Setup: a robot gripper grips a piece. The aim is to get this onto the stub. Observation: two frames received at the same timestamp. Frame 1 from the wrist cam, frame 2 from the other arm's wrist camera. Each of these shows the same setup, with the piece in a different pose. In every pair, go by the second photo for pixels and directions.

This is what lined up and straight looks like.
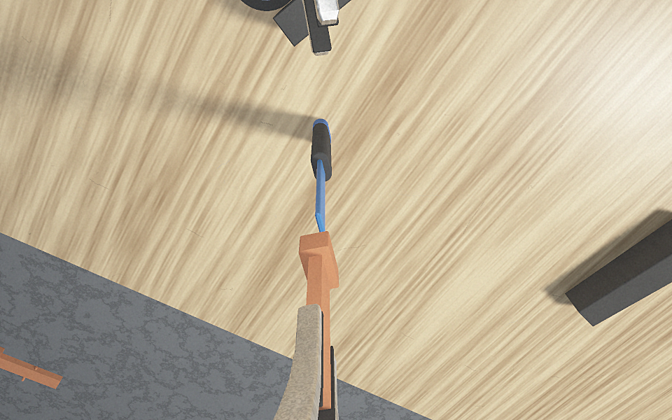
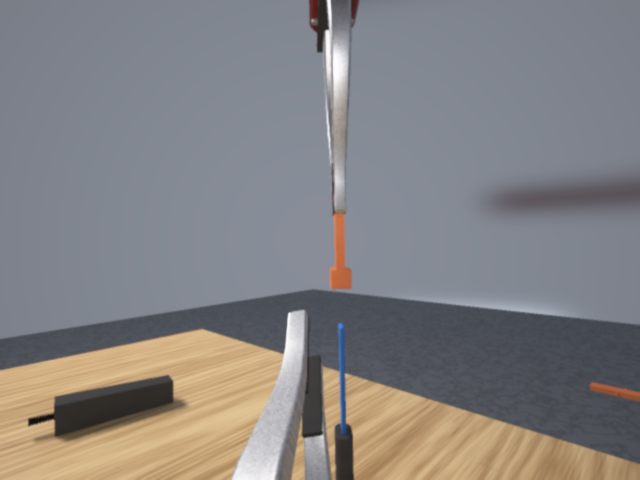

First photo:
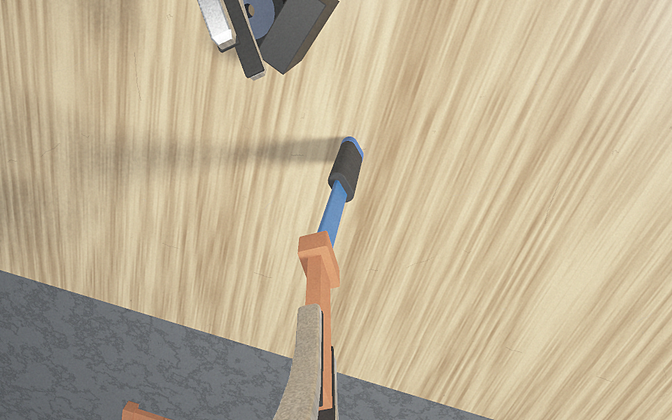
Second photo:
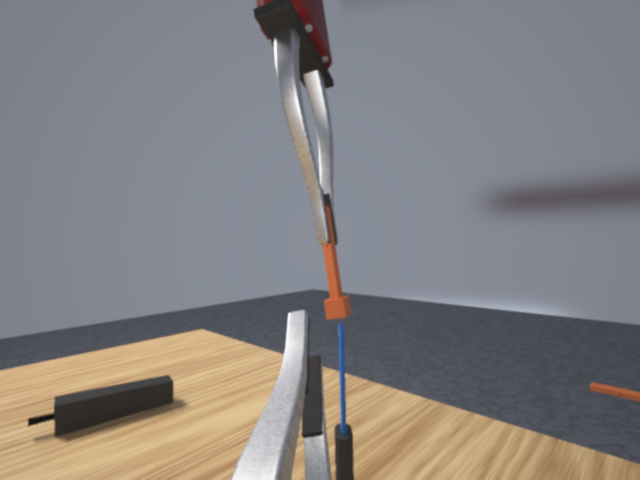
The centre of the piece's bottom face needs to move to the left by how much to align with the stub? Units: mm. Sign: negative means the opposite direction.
-1
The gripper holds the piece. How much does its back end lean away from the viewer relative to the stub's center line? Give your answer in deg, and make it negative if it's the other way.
+5.4
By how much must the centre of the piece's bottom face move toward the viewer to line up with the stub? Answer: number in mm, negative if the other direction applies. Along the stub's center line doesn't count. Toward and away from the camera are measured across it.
-2
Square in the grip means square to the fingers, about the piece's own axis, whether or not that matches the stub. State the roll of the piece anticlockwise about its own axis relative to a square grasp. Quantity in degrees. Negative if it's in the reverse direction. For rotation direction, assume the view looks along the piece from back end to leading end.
+2.7
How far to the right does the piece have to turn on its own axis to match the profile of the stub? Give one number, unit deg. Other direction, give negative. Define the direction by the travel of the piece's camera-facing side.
+15.4
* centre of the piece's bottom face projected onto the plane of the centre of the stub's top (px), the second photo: (339, 325)

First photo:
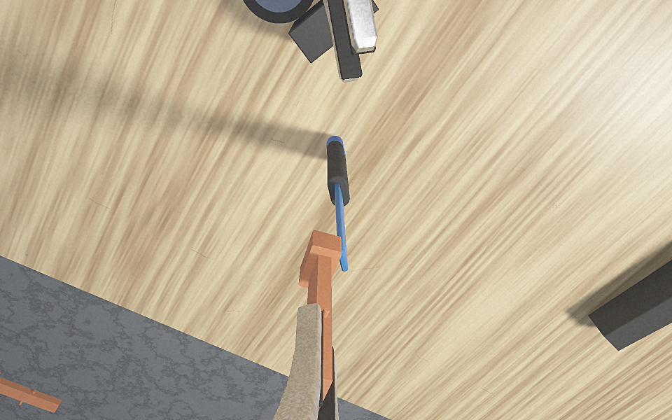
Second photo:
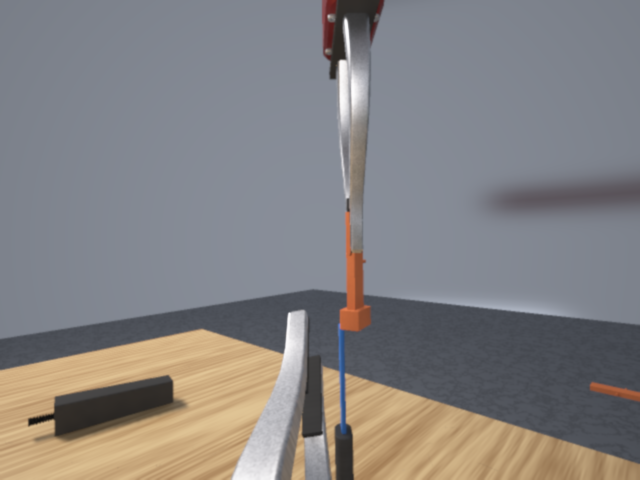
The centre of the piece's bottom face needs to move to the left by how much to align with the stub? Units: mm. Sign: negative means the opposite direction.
+8
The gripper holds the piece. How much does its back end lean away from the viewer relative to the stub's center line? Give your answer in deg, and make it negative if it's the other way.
+0.3
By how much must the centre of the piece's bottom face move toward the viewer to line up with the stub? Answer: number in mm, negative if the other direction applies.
-6
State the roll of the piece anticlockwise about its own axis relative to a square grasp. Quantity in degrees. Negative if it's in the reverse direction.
-29.8
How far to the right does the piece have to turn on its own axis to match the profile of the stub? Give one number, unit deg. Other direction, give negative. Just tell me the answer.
+29.8
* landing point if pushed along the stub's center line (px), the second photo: (355, 327)

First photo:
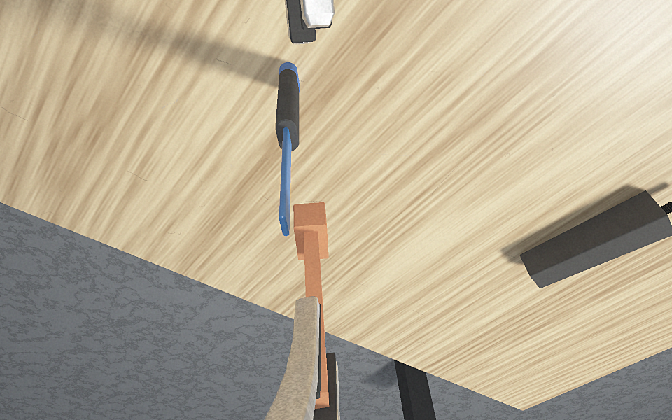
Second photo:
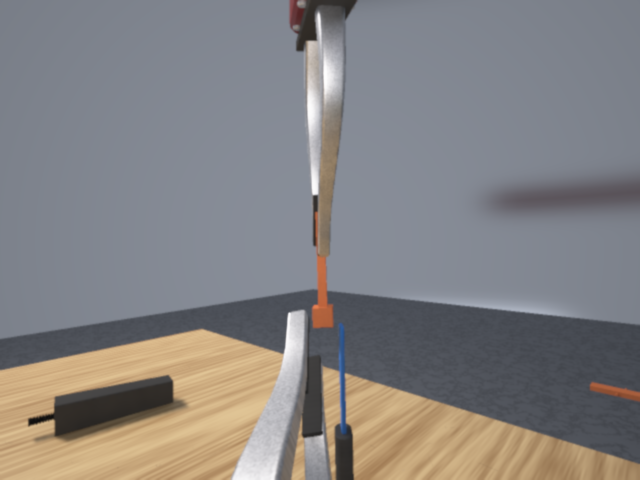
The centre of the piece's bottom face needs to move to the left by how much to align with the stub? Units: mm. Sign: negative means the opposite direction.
-10
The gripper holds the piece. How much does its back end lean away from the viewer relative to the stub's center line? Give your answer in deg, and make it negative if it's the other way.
+4.7
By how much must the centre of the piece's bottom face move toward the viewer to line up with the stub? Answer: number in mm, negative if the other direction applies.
-4
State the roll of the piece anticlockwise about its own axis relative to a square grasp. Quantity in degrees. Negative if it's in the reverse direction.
-9.9
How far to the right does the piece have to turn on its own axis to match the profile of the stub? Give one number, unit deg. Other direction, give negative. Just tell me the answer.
+3.4
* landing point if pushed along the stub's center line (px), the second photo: (323, 326)

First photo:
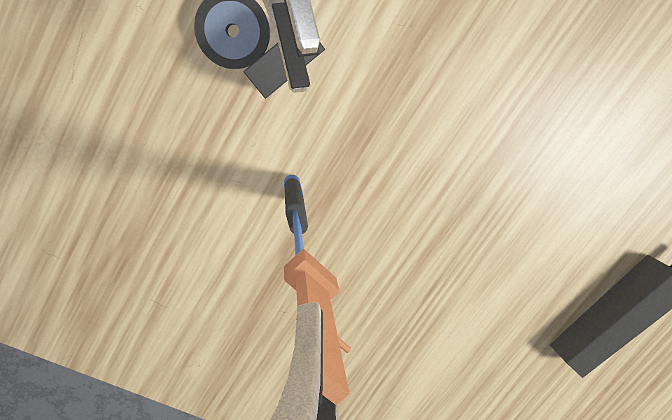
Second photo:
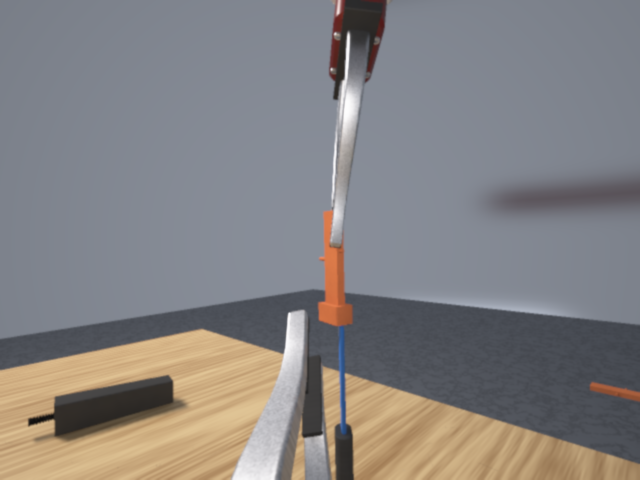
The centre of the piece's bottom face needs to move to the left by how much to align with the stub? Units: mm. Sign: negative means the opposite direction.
-3
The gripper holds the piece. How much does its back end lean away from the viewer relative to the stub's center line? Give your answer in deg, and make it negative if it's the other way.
0.0
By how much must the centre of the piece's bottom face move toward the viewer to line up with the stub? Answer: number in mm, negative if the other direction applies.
0
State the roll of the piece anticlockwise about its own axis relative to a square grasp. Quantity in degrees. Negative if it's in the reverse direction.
+30.4
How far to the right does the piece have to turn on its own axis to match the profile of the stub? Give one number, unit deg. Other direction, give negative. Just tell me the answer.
-31.0
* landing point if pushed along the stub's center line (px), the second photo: (335, 325)

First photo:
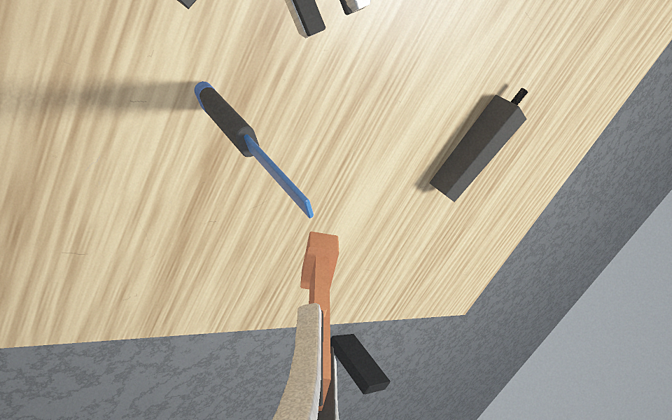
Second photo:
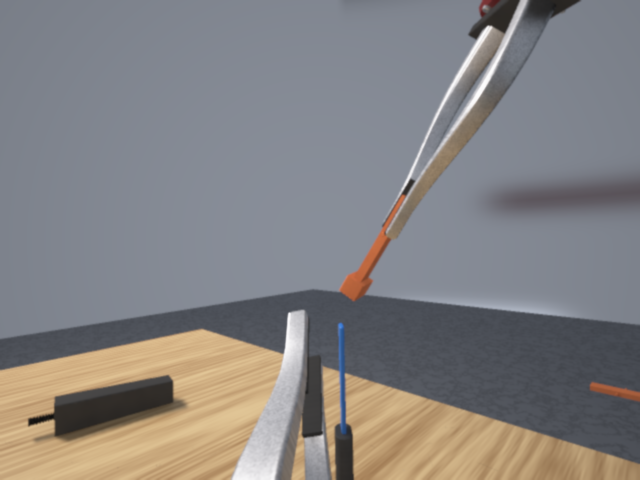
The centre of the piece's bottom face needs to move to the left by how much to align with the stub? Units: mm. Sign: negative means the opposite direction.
+7
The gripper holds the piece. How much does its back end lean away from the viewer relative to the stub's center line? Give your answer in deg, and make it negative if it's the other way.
-16.9
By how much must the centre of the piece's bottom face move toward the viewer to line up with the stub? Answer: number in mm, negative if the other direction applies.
+6
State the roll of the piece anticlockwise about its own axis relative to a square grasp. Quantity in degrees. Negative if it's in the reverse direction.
-23.6
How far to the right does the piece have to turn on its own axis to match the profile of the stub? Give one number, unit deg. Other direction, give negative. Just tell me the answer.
+26.4
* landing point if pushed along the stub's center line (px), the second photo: (352, 322)
